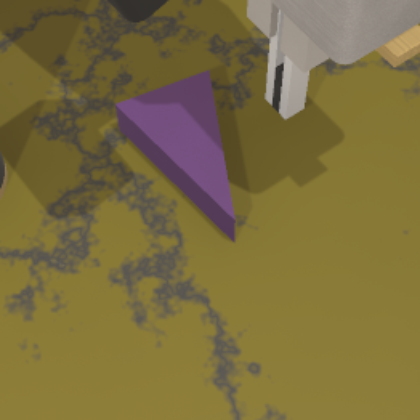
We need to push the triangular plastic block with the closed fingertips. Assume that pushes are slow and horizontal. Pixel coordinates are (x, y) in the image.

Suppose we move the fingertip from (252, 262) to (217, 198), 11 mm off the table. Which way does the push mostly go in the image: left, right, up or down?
up

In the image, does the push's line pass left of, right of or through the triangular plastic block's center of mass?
Through it

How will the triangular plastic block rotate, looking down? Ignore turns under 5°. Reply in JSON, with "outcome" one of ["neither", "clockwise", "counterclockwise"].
{"outcome": "neither"}
